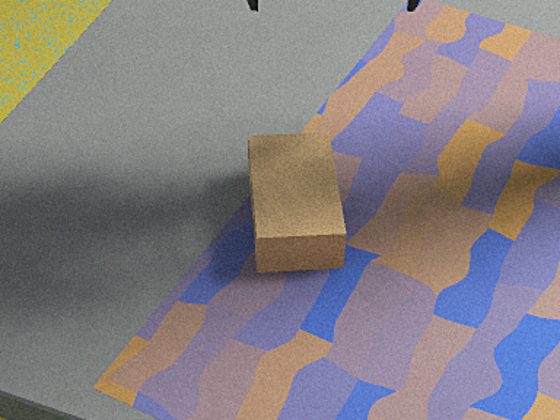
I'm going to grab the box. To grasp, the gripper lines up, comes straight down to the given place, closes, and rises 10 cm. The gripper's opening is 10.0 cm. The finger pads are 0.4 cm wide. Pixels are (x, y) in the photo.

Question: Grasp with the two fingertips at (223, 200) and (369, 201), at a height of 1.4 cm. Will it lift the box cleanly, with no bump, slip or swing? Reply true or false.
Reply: true
